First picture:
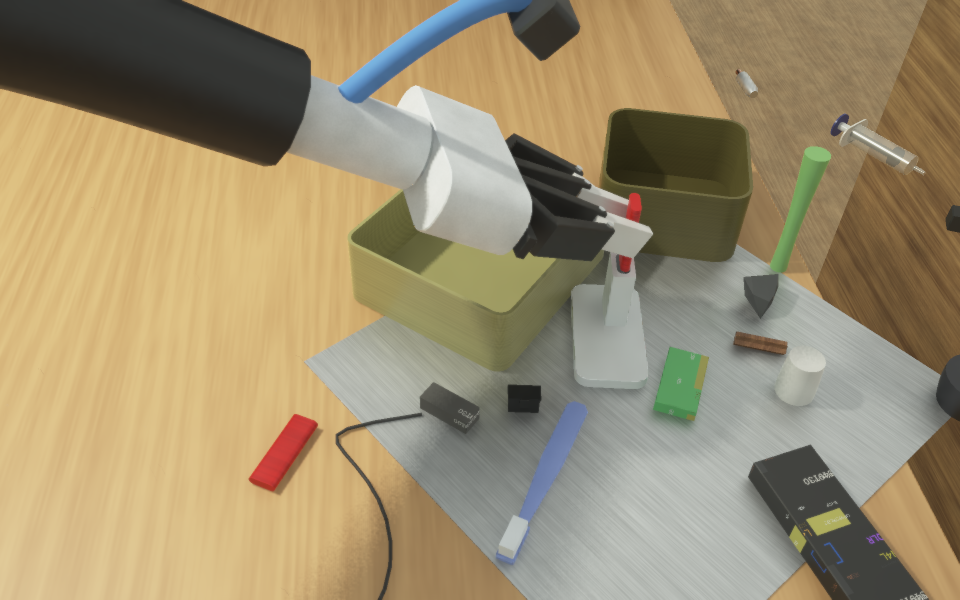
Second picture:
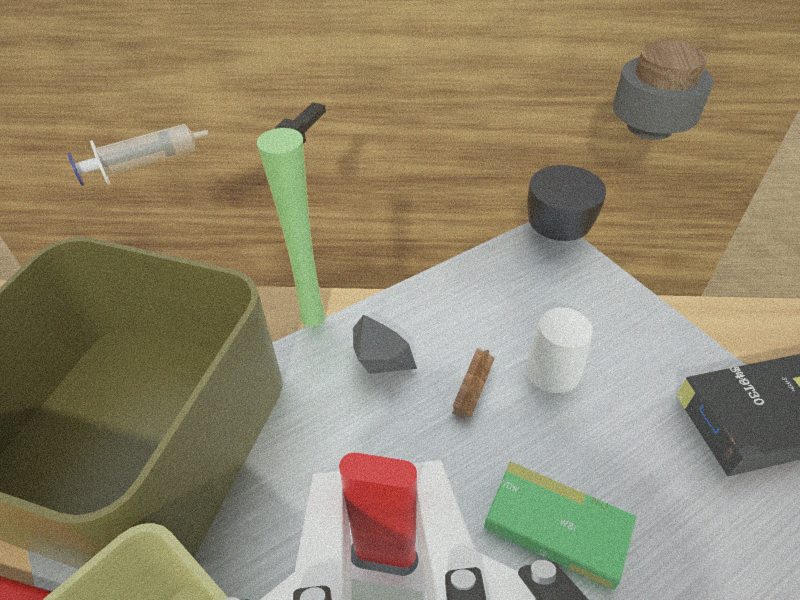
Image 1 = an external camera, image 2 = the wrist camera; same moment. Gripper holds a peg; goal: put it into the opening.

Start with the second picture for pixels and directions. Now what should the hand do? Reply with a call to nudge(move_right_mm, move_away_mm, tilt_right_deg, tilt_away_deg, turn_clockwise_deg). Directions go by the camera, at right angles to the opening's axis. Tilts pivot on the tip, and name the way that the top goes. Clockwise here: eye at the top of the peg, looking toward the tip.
nudge(-0.5, -0.5, 0, 0, 0)
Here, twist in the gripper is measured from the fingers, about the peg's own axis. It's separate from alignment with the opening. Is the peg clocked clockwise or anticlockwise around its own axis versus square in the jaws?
Clockwise
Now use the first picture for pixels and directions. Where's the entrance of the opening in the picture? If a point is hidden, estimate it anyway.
(623, 263)
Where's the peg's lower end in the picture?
(624, 262)
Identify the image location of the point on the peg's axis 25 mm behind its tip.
(629, 234)
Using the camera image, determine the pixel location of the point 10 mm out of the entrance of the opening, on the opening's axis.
(625, 252)
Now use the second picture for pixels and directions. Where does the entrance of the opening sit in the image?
(383, 556)
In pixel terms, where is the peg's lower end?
(384, 552)
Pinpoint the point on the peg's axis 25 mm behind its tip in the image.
(382, 517)
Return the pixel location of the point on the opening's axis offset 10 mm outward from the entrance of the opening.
(382, 543)
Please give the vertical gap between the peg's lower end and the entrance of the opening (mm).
1.1 mm
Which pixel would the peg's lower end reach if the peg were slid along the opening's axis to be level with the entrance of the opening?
(385, 553)
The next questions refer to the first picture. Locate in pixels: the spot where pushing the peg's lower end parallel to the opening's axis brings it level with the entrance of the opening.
(624, 263)
